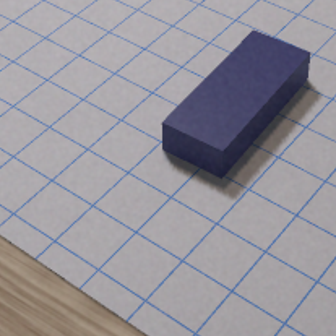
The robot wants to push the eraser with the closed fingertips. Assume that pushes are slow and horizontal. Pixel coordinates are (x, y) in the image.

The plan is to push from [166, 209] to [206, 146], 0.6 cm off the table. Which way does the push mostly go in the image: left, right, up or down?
up

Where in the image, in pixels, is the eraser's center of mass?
[238, 99]

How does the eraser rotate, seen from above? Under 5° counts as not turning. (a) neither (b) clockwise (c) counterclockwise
a
